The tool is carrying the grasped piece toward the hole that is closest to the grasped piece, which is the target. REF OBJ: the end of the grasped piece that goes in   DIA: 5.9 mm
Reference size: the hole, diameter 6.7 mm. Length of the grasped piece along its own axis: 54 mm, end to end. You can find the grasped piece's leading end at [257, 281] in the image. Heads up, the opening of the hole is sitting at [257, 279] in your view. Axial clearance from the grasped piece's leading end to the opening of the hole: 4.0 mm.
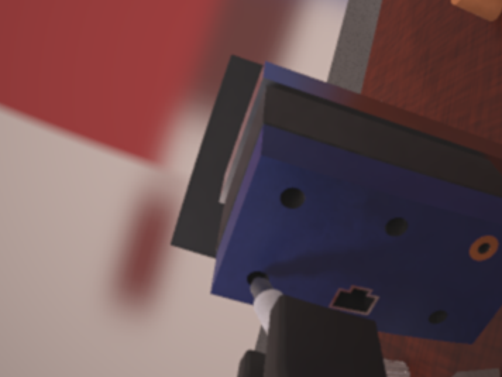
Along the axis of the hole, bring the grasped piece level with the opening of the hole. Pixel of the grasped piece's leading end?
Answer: [258, 272]
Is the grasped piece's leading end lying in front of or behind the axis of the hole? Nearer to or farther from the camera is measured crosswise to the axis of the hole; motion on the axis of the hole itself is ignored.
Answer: In front
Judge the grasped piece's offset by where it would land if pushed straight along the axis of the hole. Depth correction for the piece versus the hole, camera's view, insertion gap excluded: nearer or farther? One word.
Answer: farther
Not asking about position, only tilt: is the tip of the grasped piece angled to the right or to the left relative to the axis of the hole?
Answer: Left
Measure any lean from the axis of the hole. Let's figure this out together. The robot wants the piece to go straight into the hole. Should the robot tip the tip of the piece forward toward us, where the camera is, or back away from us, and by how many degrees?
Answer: Forward toward us, 10 degrees.
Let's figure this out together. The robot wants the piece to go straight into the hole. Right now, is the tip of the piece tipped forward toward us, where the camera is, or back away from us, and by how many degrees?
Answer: Back away from us, 10 degrees.
